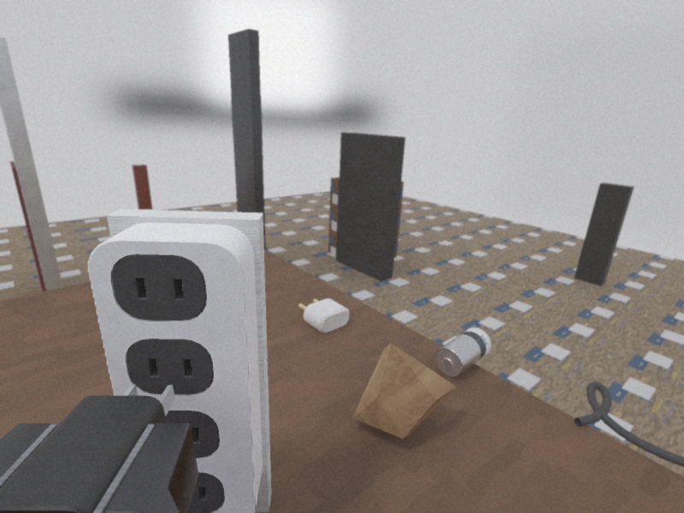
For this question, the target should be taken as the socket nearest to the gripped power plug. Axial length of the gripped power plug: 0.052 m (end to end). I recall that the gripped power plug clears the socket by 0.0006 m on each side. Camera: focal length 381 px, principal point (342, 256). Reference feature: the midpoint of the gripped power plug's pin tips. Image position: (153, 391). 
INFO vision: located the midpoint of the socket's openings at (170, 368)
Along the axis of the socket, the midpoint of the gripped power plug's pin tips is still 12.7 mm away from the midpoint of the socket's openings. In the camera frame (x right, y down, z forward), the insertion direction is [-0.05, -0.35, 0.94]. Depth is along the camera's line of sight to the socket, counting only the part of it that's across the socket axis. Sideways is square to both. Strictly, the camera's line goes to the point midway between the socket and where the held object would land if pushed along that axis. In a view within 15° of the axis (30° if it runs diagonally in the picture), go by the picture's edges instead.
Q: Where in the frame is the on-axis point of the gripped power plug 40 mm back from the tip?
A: (79, 500)
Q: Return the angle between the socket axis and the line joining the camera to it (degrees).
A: 41°
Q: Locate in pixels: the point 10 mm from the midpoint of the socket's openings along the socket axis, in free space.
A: (159, 385)
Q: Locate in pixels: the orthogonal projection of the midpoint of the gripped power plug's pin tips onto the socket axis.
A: (156, 390)
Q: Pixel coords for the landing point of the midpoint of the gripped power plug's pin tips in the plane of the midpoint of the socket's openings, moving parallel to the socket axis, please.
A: (167, 369)
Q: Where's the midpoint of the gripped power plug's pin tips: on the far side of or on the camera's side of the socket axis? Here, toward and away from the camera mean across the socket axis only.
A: Far side
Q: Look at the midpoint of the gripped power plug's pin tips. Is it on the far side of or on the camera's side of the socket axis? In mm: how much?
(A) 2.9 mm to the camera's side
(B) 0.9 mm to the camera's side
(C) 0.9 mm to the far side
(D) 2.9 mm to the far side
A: C
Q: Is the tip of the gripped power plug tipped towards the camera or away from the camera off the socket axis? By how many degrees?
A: Towards, 2°
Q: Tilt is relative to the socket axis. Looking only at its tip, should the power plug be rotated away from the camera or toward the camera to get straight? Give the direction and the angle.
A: Away from the camera, 2°
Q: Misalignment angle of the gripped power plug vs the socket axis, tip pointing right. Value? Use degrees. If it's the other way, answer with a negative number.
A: 2
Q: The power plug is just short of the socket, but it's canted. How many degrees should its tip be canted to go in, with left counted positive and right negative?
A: +2°
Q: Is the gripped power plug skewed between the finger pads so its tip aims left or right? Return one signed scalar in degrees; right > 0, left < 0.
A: 0
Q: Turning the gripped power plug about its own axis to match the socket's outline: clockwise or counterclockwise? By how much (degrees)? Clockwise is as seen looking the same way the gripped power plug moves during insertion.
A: Clockwise, 2°
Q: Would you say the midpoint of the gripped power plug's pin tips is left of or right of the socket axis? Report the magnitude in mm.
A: Left, 0.6 mm
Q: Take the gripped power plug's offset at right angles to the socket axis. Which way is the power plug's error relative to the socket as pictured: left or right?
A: Left
